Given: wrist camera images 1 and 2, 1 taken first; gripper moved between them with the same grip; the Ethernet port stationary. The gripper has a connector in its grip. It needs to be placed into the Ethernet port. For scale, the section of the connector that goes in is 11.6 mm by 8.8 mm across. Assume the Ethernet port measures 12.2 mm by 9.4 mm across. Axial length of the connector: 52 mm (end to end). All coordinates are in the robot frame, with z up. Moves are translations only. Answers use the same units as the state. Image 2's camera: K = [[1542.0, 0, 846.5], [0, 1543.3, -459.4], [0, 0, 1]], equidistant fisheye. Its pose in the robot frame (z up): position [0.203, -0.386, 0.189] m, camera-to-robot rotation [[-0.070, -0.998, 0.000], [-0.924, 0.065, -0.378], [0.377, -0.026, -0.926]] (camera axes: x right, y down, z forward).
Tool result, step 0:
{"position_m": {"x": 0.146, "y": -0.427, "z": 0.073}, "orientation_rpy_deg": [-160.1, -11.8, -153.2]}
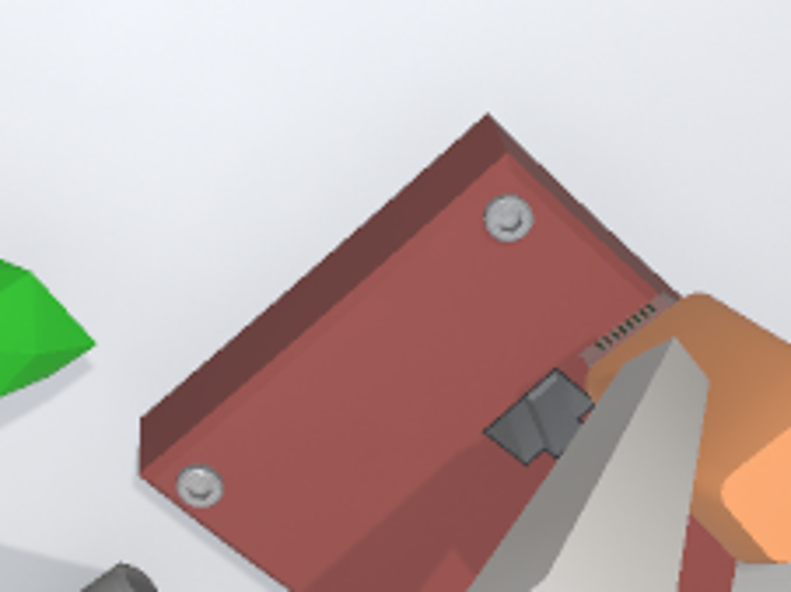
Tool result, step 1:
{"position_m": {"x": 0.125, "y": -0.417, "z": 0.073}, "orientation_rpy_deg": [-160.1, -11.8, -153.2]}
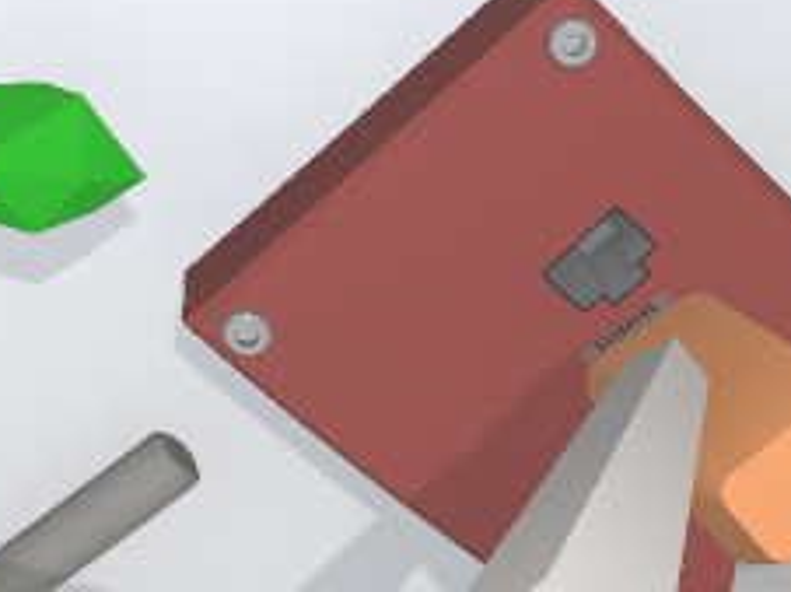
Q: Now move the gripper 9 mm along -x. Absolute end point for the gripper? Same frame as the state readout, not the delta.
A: {"x": 0.116, "y": -0.417, "z": 0.073}
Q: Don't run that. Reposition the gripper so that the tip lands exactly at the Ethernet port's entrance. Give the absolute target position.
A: {"x": 0.126, "y": -0.418, "z": 0.051}
